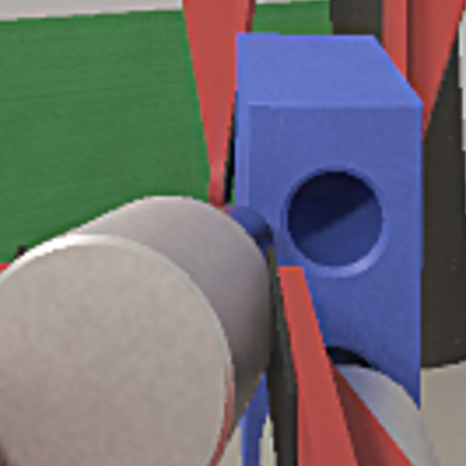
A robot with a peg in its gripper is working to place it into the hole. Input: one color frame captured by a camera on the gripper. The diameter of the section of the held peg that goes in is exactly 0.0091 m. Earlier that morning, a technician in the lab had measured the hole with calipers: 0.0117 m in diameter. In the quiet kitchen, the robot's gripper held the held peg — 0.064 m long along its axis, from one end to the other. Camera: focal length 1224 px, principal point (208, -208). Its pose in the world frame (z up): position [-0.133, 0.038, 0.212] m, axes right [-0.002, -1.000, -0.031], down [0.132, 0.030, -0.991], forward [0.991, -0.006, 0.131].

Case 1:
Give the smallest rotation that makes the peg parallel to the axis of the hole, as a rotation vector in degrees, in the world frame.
[-1, -12, 10]
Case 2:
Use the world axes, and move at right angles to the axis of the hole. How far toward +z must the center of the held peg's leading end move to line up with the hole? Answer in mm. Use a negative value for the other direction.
+0.4
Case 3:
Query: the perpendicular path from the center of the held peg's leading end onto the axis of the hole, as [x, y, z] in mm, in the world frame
[0.0, -12.2, 0.4]
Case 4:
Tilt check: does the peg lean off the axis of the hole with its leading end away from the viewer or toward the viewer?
away
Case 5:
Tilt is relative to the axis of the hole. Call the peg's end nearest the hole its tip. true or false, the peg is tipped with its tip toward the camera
false
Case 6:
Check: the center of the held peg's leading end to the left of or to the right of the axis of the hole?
left
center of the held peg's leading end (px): (235, 245)
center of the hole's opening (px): (335, 221)
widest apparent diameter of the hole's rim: 97 px
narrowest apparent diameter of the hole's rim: 96 px
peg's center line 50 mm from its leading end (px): (140, 338)
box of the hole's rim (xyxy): [287, 173, 383, 269]
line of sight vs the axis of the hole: 20°
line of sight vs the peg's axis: 11°
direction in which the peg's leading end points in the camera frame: [0.17, 0.21, 0.96]
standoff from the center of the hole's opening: 5.7 mm
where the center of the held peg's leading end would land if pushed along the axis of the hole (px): (234, 228)
